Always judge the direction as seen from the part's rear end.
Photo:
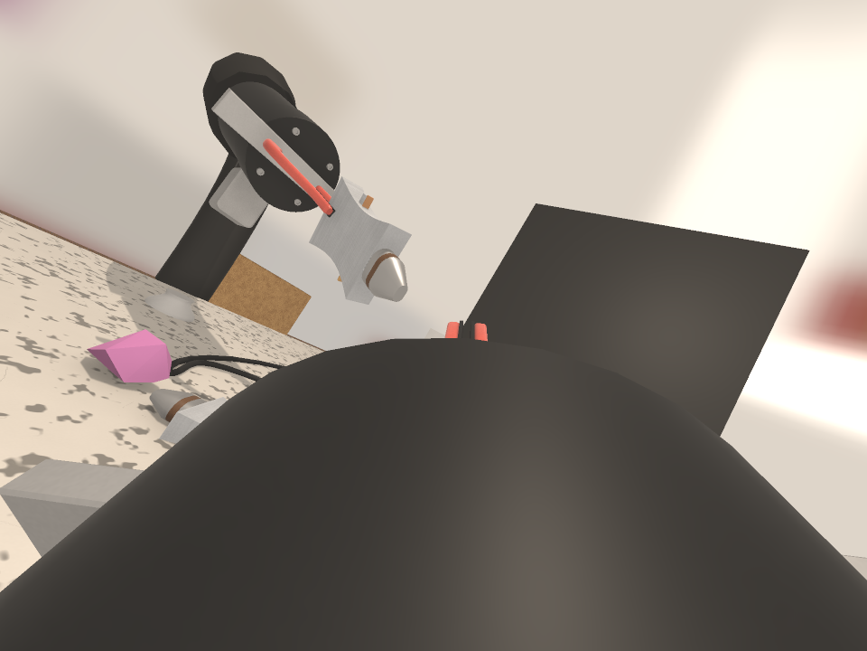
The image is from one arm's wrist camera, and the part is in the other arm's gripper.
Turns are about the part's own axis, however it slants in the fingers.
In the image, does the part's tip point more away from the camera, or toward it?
Toward
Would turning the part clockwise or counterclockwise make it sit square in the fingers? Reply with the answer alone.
Counterclockwise
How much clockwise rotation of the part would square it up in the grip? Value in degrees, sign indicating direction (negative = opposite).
-16.5
